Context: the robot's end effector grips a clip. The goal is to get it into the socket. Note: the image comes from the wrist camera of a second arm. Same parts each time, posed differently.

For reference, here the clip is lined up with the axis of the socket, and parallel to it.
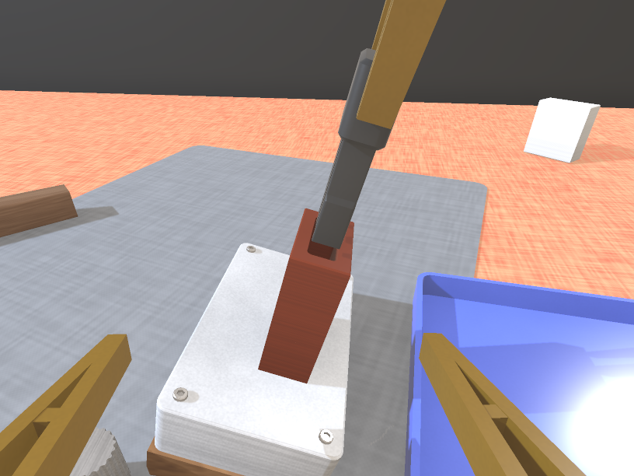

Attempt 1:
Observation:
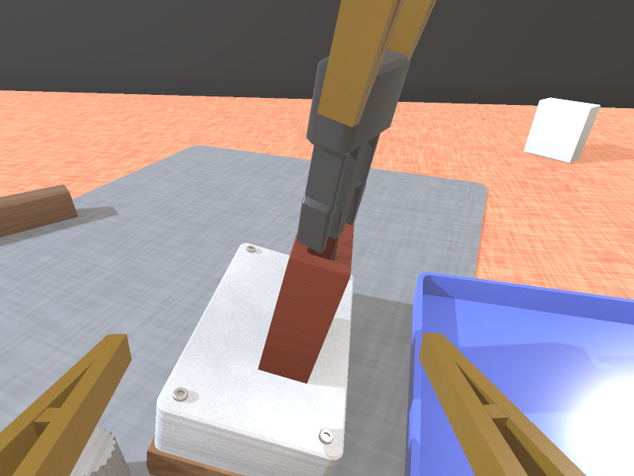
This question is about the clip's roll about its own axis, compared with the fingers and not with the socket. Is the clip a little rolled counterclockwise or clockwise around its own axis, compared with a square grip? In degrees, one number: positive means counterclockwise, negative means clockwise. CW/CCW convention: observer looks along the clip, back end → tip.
-9
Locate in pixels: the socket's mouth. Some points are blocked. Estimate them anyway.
[325, 237]
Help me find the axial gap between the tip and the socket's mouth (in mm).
3.3

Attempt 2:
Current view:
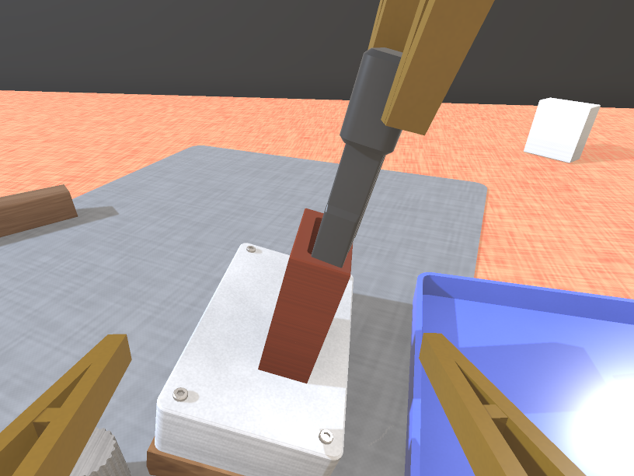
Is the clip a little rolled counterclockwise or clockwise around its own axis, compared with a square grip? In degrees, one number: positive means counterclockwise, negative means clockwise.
-18
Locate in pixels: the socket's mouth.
[325, 237]
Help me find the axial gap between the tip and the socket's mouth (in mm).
5.2

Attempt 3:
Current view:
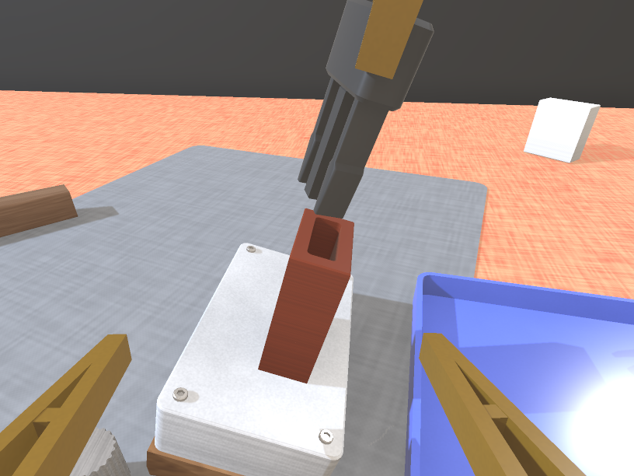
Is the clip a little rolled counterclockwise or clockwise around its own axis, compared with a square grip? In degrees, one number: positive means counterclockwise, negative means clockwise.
22
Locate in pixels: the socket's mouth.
[325, 237]
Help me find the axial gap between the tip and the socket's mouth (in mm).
11.4
